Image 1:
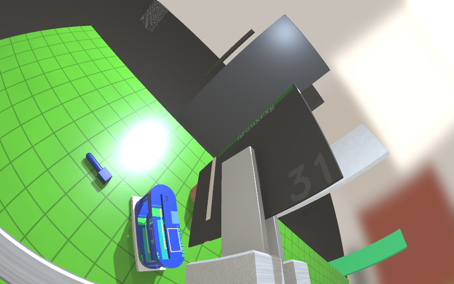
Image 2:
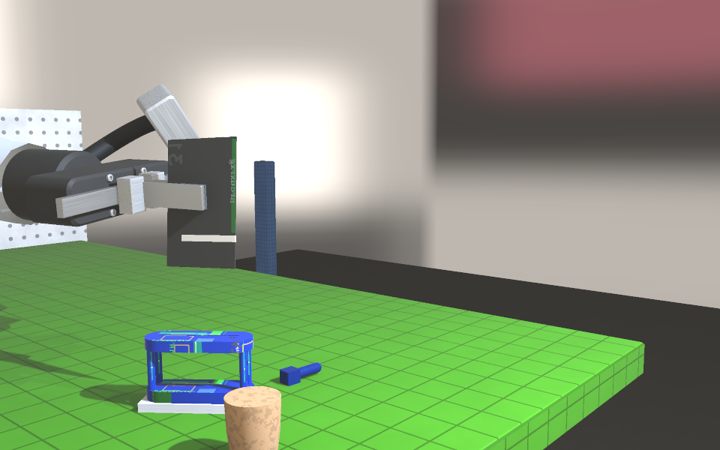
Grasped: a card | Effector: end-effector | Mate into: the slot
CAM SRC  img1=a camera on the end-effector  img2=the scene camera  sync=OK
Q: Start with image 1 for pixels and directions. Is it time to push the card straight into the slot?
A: Not yet. Swing the card's rear end 3.3° toward the bottom of the picture and 6.5° to the far side, pivoting on its leading end. Roll it 19.4° counterclockwise, as seen from its rear end. Move the card 3 mm toward the bottom of the picture and 1 mm to the far side. Then slide it straight in.
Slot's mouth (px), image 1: (164, 225)
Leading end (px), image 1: (194, 206)
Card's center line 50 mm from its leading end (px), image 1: (248, 167)
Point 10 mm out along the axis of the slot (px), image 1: (170, 222)
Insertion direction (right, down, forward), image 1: [-0.70, 0.54, 0.47]
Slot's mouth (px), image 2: (198, 335)
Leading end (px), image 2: (200, 267)
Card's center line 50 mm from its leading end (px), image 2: (201, 192)
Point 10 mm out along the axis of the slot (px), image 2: (198, 320)
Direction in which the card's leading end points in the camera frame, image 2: [-0.01, 1.00, -0.01]
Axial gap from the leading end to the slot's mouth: 46 mm
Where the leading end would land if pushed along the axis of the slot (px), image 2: (202, 334)
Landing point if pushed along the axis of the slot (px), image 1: (162, 222)
